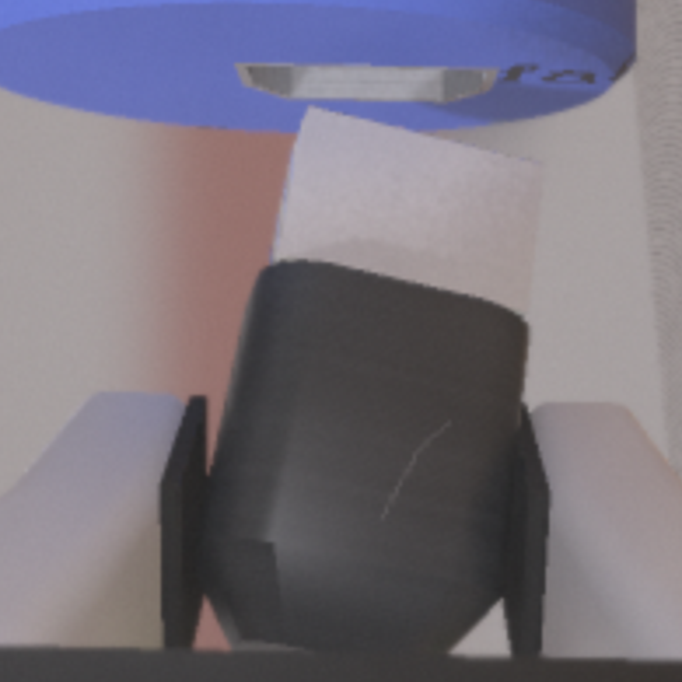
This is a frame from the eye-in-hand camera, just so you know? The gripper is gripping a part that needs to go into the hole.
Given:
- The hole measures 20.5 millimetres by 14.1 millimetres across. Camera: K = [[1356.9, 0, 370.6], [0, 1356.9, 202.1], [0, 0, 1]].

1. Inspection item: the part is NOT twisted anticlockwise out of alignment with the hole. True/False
True

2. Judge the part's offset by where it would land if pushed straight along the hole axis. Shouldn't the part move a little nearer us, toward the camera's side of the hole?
No

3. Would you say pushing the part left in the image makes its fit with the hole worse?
No

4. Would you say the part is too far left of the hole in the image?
No

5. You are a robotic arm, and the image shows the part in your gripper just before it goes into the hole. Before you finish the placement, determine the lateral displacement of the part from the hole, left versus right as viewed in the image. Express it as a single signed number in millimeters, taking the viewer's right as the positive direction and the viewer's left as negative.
+3.9 mm

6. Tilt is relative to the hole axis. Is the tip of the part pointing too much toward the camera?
No

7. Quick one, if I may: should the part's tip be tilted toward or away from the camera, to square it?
Toward

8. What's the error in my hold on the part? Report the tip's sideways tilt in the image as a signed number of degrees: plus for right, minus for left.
8°
